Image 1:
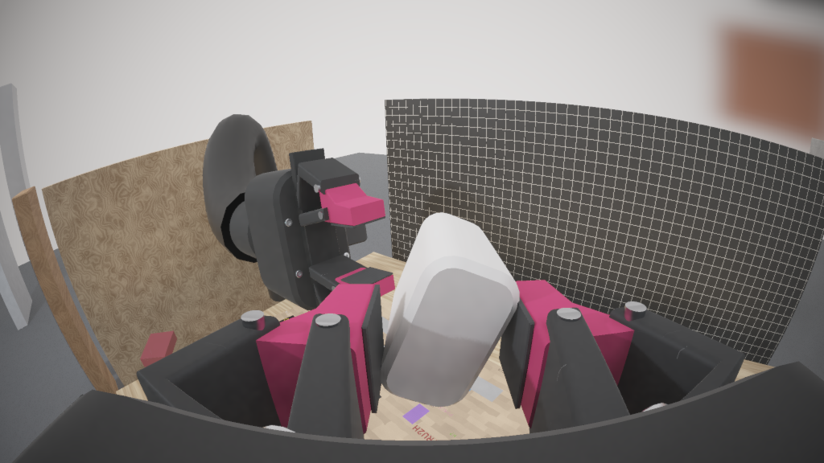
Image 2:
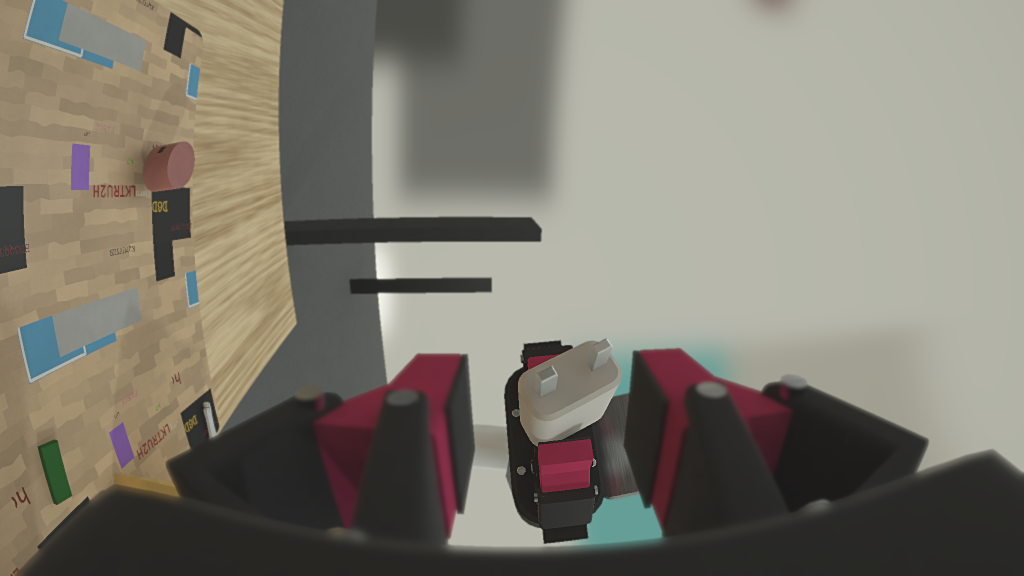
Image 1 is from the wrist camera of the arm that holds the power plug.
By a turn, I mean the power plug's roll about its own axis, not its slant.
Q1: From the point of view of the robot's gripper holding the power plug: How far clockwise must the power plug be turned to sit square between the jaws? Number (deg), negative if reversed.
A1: -22
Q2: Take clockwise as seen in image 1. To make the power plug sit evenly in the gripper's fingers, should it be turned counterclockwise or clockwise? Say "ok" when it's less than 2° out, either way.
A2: Counterclockwise
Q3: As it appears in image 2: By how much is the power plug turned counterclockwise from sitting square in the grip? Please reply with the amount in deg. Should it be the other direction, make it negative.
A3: 22
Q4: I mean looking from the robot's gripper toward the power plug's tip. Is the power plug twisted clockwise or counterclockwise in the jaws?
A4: Clockwise
